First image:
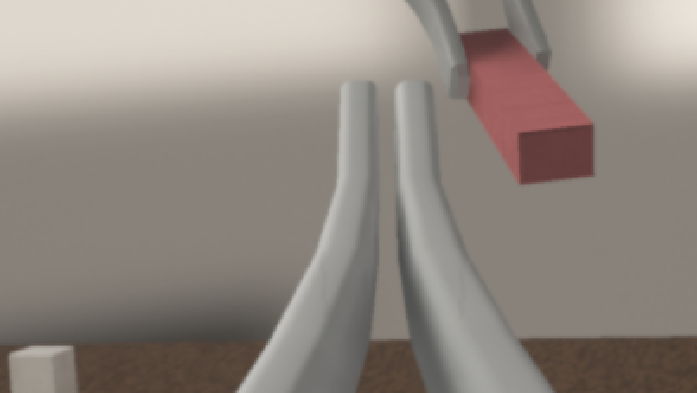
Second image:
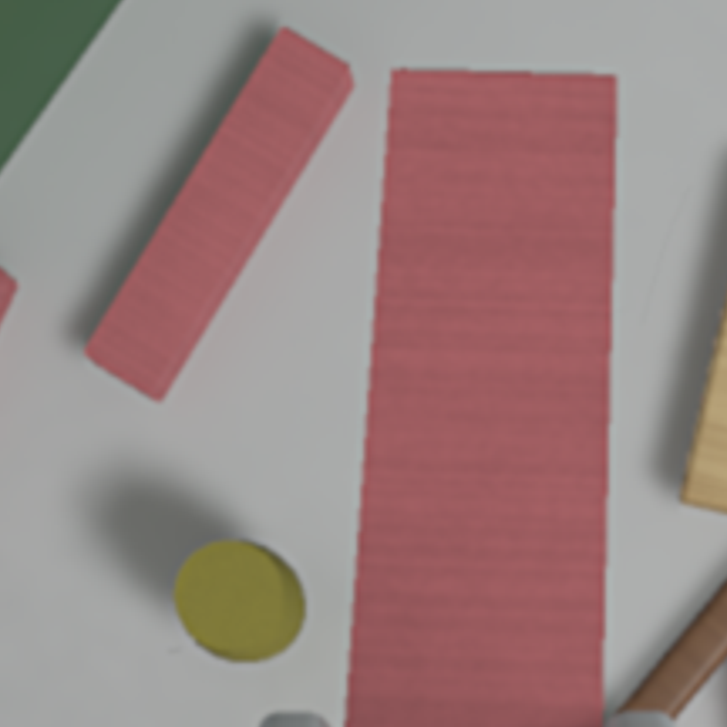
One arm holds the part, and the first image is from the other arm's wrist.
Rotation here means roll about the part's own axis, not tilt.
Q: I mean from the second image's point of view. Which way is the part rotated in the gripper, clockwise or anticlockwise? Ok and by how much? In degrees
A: anticlockwise, 1 deg

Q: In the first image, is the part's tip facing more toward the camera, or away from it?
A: toward

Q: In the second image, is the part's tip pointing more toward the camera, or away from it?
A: away

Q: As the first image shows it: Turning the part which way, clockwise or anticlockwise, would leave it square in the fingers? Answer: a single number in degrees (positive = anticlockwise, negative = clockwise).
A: 1
